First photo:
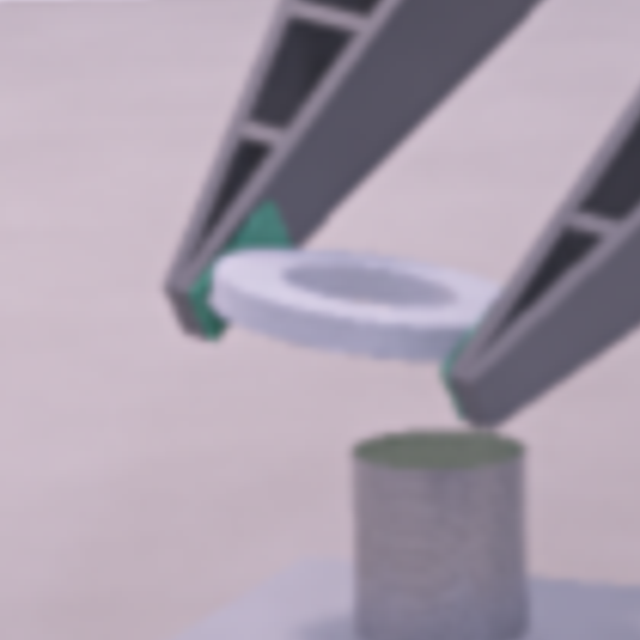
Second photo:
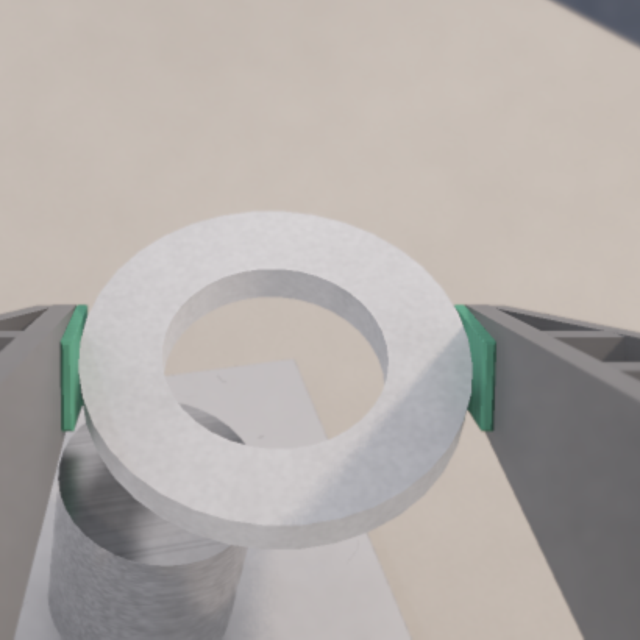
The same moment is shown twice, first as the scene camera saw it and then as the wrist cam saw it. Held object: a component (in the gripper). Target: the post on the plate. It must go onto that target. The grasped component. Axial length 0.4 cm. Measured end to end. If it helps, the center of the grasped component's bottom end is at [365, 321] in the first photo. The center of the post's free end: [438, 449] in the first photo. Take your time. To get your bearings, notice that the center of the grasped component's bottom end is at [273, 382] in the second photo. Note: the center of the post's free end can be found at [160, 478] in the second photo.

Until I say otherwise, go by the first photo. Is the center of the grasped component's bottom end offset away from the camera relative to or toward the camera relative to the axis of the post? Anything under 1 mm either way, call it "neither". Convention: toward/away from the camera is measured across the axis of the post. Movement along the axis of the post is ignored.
away
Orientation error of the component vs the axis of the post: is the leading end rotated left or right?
left
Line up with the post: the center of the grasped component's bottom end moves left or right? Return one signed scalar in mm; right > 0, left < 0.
9
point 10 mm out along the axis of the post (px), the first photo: [437, 367]
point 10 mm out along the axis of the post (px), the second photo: [170, 417]
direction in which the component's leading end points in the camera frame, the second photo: [0.00, 0.67, 0.75]
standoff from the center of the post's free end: 15 mm
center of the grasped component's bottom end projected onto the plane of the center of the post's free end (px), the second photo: [251, 472]
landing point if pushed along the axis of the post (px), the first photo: [367, 441]
